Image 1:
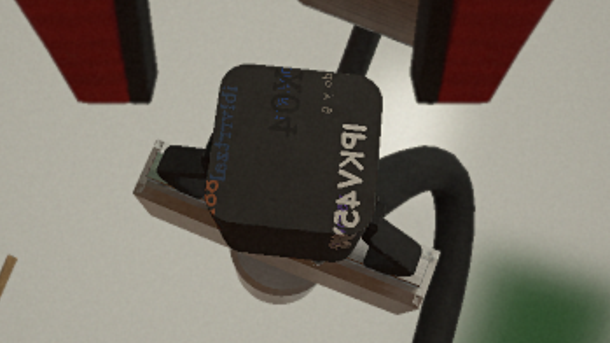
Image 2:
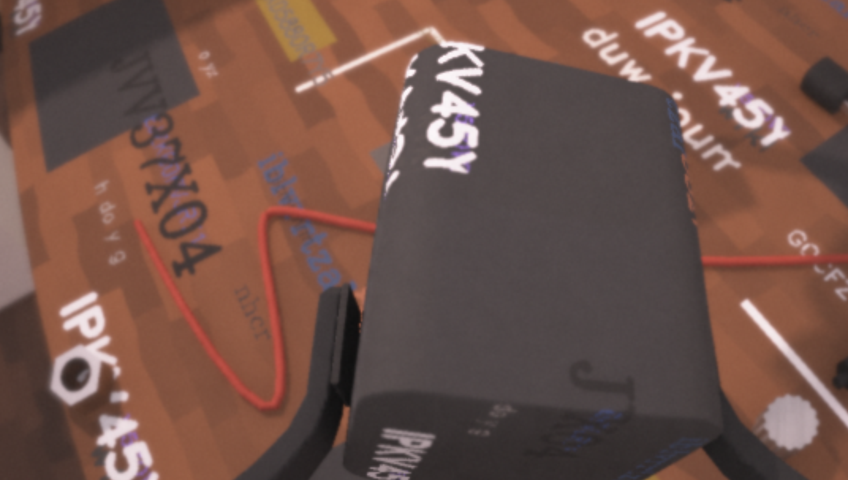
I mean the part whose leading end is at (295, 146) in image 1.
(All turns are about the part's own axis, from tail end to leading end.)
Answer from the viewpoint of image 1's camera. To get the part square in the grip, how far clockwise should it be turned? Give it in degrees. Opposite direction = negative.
16
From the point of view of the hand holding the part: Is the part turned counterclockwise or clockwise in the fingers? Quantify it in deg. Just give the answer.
16° clockwise
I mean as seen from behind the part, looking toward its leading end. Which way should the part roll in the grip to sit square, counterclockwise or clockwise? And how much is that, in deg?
16° counterclockwise
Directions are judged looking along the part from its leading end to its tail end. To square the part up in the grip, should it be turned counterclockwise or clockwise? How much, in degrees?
16° clockwise
